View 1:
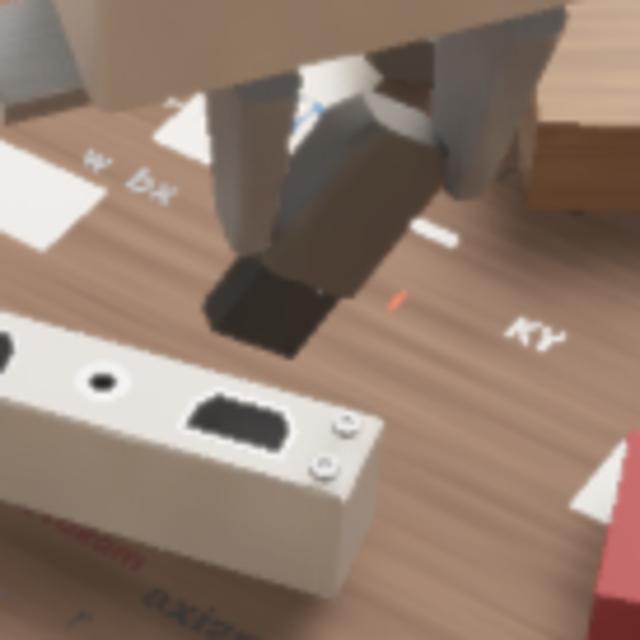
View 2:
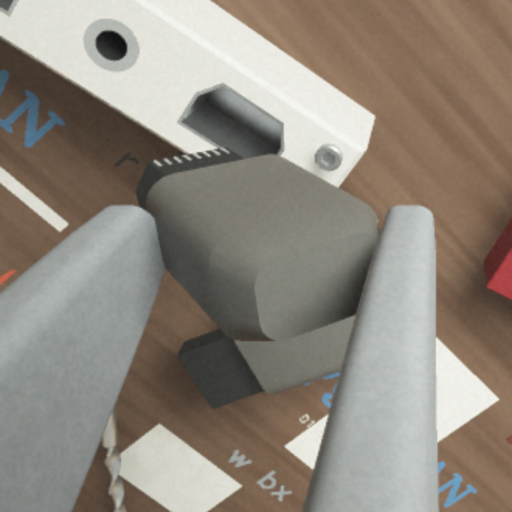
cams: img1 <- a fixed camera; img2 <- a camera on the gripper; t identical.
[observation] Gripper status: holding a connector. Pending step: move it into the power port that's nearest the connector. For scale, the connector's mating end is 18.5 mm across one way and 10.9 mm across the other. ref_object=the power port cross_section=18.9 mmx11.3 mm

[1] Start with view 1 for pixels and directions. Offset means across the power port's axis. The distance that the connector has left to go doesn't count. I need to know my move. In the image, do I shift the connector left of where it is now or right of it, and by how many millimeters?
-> Right of it, 1 mm

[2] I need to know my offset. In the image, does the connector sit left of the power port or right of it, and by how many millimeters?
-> Left of it, 1 mm

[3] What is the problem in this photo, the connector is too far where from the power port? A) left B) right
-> A

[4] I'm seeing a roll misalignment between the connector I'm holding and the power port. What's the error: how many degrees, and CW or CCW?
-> 38° CCW

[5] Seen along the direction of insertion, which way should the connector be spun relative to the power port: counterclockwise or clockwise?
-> It should be spun clockwise.

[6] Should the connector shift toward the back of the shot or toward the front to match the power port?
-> Toward the back

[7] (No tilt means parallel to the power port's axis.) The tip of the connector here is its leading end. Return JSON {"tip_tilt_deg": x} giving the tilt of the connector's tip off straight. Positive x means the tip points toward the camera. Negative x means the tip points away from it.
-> {"tip_tilt_deg": 15}

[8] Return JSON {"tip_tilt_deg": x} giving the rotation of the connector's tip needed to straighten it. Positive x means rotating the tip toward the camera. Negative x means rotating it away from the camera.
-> {"tip_tilt_deg": -15}

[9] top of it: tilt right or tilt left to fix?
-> left

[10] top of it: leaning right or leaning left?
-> right
